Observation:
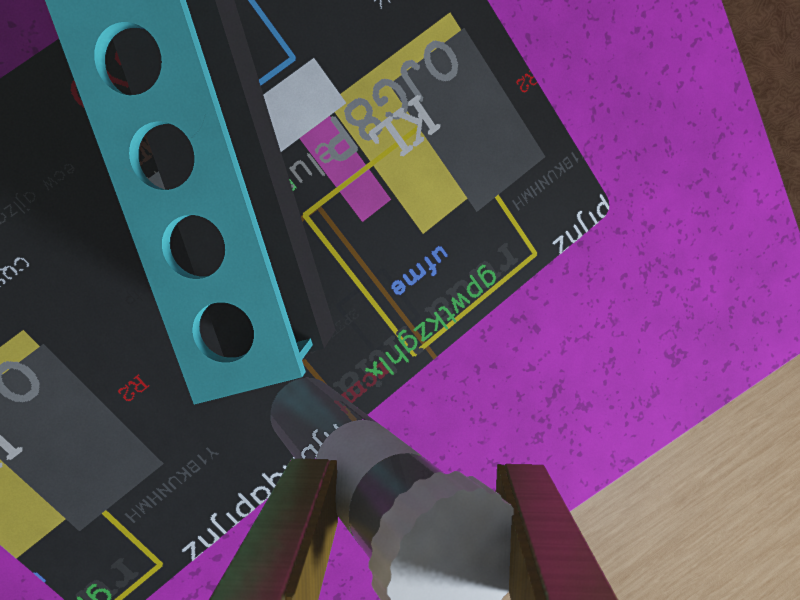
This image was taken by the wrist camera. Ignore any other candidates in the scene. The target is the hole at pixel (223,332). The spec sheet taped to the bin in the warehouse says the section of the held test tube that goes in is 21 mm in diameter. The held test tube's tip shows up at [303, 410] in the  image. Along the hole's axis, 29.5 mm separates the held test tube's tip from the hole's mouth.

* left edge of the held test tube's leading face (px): [273, 414]
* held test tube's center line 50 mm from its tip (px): [368, 475]
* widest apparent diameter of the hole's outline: 63 px
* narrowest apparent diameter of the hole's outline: 58 px
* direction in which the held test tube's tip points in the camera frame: [-0.46, -0.11, 0.88]
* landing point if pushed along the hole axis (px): [321, 377]
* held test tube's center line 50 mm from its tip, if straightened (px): [252, 503]
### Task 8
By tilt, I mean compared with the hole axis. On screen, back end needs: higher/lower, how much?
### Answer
Lower, 4°
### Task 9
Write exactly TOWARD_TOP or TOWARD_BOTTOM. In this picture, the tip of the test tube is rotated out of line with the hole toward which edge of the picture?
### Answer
TOWARD_BOTTOM
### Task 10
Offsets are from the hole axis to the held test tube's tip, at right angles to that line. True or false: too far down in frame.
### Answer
True
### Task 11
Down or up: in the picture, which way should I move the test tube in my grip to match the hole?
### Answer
up
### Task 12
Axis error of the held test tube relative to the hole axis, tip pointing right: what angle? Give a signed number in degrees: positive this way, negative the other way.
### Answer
-29
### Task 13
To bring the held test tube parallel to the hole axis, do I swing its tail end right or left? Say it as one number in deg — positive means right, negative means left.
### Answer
-29
